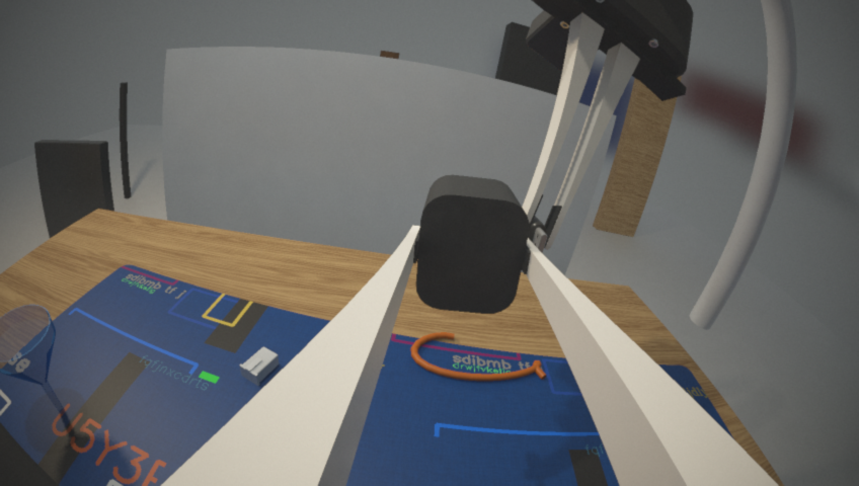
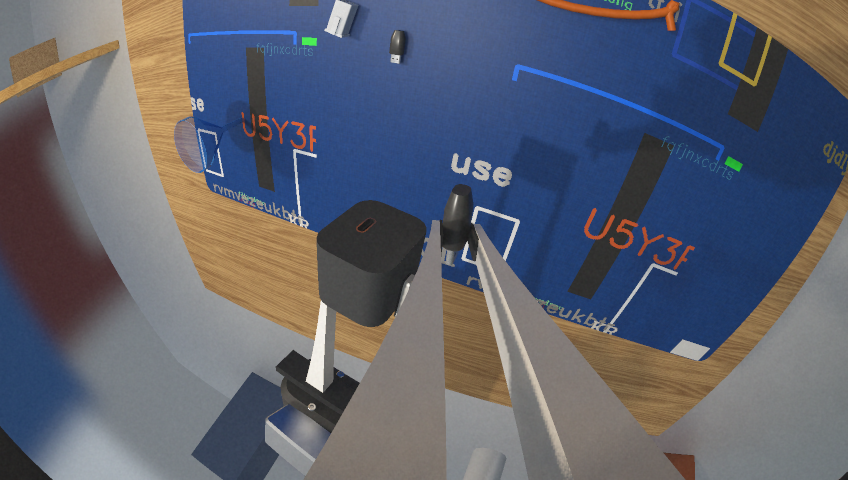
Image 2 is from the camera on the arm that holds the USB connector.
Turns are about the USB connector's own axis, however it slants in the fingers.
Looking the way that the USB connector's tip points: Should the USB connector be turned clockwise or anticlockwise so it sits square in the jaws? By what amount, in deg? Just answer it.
anticlockwise, 18 degrees
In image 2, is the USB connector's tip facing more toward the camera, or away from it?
away
